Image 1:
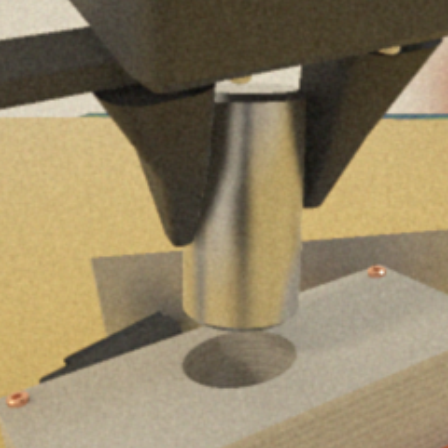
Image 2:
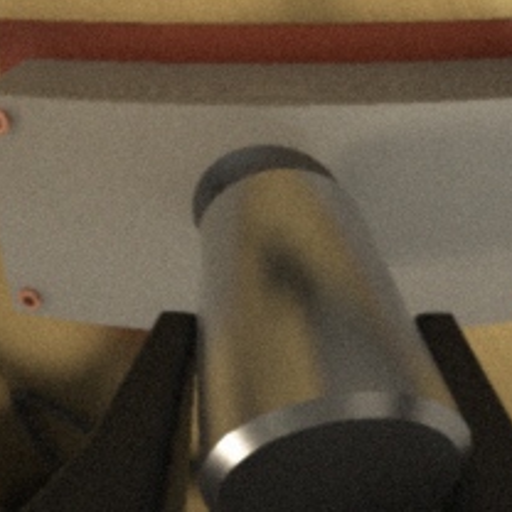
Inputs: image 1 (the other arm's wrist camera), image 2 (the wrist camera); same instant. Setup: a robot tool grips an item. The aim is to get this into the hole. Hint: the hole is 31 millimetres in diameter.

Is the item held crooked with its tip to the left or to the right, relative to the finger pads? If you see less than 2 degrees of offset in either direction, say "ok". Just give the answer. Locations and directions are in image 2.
left

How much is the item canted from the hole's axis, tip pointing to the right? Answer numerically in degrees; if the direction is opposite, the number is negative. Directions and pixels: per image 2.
-8

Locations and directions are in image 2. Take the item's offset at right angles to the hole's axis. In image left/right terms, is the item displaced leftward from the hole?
No

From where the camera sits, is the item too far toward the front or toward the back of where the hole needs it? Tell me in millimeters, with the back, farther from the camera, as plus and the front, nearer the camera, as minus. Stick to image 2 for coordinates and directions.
-2 mm

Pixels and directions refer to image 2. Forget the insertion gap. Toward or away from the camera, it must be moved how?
Away from the camera
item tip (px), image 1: x=240, y=312
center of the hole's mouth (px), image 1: x=239, y=357
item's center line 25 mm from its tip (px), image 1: x=242, y=221
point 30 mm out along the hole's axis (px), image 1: x=225, y=254
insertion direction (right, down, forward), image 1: [0.12, 0.92, 0.37]
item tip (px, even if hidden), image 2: x=281, y=237
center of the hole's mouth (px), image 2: x=268, y=213
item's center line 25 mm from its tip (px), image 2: x=300, y=319
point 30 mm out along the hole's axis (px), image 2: x=258, y=300
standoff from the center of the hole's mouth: 12 mm
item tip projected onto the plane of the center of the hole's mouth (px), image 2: x=283, y=206
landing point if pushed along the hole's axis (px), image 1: x=246, y=351
